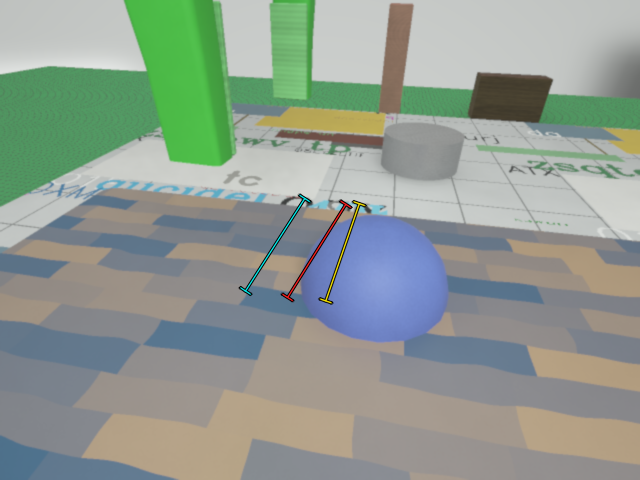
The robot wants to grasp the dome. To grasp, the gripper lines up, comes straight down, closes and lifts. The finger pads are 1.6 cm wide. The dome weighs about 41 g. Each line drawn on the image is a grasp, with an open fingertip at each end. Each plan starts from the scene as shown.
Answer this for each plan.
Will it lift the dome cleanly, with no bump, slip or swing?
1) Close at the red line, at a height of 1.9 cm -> No.
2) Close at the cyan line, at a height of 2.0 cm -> No.
